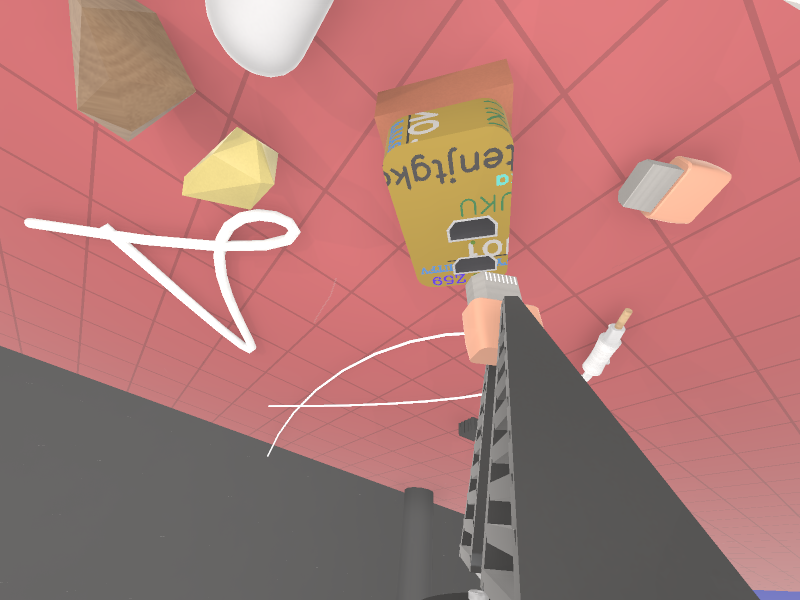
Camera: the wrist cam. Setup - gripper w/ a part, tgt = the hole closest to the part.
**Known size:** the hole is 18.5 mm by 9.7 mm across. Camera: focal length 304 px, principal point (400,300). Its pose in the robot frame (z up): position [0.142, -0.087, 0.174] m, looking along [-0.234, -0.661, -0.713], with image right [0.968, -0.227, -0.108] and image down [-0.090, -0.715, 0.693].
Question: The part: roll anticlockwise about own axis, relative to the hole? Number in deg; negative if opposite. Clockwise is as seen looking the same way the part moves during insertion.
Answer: -27

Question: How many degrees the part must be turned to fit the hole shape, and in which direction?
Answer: 27° counterclockwise

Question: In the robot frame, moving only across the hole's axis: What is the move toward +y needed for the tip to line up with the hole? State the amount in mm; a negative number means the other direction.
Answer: 0

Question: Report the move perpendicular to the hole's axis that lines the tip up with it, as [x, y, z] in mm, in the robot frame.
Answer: [-5.6, 0.5, 0.1]

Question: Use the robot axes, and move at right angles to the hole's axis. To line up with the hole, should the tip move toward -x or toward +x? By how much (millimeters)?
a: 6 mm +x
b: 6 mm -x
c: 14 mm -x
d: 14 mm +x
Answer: b

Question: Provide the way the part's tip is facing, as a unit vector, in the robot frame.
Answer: [-0.04, 0.21, -0.98]

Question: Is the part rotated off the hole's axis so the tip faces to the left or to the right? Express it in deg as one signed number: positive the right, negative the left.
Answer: -2

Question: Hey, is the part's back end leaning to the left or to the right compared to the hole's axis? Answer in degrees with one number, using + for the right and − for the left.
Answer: 2
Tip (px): (493,281)
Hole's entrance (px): (471,229)
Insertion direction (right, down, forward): [0.06, -0.82, 0.56]
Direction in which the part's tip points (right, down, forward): [0.02, -0.82, 0.57]
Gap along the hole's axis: 28 mm
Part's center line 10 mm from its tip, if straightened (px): (496,304)
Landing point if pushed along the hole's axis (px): (485,228)
